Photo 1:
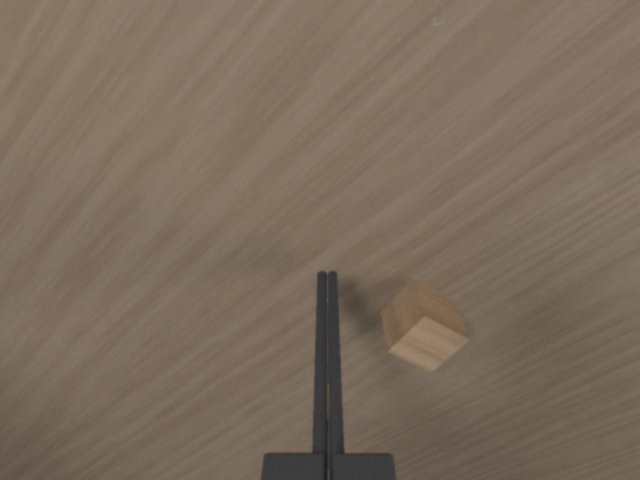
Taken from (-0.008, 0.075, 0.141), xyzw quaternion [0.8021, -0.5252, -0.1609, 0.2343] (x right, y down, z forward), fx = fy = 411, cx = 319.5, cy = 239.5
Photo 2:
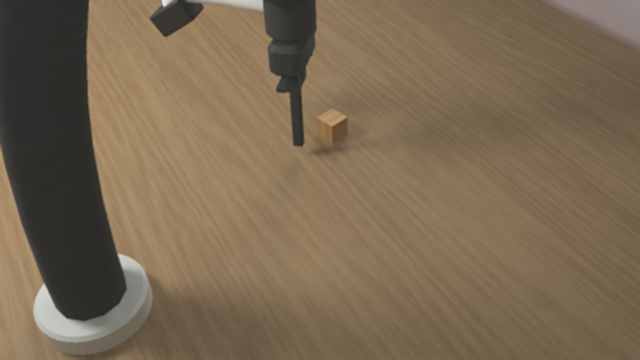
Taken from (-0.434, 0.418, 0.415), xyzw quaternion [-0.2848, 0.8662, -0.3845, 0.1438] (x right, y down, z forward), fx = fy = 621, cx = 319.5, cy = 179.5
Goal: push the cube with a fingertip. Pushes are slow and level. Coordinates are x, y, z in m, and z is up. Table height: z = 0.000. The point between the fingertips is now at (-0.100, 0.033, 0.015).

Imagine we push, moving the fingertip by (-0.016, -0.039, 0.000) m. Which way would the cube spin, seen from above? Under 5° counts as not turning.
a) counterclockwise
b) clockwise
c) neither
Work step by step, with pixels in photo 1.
The push goes from (327, 281) to (396, 336).
In photo 1, it goes mostly right.
The center of mass is at (422, 325). Projected to the push's height, it's at (423, 330).
The push's line passes below the center of mass.
Pushing right, below the center of mass, turns it counterclockwise.
Answer: a

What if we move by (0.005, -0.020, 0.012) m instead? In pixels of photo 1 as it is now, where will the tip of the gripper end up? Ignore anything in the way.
(383, 308)

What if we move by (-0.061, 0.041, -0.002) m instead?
(188, 346)
